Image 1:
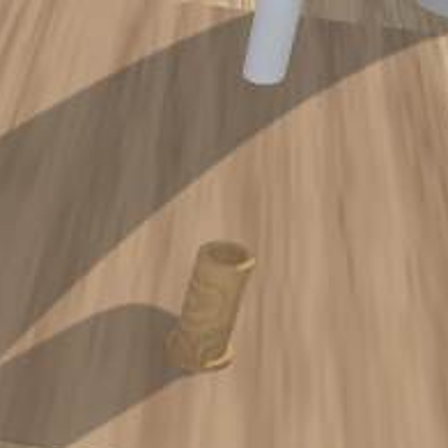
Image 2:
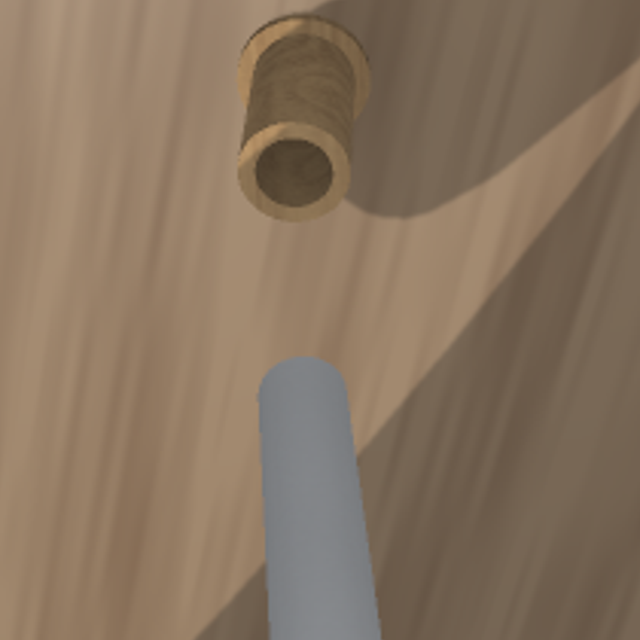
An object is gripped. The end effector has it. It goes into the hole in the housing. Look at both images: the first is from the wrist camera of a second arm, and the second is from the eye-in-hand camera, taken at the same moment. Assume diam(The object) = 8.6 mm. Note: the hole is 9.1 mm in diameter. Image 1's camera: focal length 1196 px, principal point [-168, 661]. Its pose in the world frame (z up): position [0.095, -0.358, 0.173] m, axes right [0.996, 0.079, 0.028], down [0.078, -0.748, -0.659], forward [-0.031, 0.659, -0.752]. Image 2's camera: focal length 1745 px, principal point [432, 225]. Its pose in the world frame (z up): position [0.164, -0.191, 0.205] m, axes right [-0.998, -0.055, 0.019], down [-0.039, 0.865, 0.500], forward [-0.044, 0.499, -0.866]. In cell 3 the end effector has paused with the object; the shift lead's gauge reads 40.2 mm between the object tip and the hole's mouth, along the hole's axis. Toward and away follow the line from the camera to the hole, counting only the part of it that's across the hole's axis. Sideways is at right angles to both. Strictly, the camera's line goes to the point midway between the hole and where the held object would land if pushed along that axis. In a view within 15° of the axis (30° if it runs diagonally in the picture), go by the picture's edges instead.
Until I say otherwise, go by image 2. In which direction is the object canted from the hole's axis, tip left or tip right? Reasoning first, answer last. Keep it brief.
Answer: Tip at [302, 395]
30 mm back along its center line: [320, 581]
If it were straight, that would be at [285, 609]
The difference has a component of 31.3 px right
At about 12.27 px/mm, that's 31.3 / 12.27 = 2.6 mm
Its tail end leans asin(2.6 / 30) = 5° that way, so its tip points left
Final answer: Left
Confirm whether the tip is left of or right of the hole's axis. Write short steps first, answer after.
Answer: Tip at [302, 395], hole at [294, 173]
Gap along the axis ≈ 40.2 mm
Pushed straight in, it lands at [318, 193]
Its miss has a component of 26.1 px right
Scale that way ≈ 8.62 px/mm
Offset = 26.1 / 8.62 = 3.0 mm
Final answer: Right
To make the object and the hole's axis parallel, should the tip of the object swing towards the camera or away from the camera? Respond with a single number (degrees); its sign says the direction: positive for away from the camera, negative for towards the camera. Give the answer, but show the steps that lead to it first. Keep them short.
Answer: If it were straight, the object would be seen about 36° from end-on
It's seen about 30° from end-on
Its tail end leans 36 - 30 = 6° towards the camera, so its tip points away from the camera
Final answer: -6
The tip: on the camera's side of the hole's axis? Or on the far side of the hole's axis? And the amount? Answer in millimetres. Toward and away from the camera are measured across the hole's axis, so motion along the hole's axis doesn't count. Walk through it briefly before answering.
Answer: Image 2: tip at [302, 395], hole at [294, 173]
Image 1: tip at [263, 73], hole at [226, 255]
Let g be the gap along the axis, d the offset away from image 2's camera, and s the offset to the right in image 2
s ≈ 3.0 mm
In image 2 it looks 21.3 mm out along the axis: 0.48 g + 0.88 d - 0.01 s = 21.3
In image 1 it looks 36.4 mm out along the axis: 0.88 g + 0.46 d - 0.1 s = 36.4
Solving: g = 40.6 mm, d = 2.1 mm
Final answer: Far side, 2.1 mm
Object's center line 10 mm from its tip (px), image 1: [274, 25]
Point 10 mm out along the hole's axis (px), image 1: [238, 215]
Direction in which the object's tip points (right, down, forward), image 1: [0.07, 0.59, 0.81]
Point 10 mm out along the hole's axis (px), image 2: [289, 215]
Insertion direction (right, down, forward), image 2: [-0.02, -0.50, 0.87]
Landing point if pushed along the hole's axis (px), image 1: [212, 248]
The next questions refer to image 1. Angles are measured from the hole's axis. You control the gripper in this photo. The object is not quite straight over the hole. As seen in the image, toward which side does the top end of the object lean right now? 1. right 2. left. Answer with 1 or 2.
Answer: 2
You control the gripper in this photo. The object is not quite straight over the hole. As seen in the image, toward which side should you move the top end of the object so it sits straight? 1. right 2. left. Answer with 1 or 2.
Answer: 1
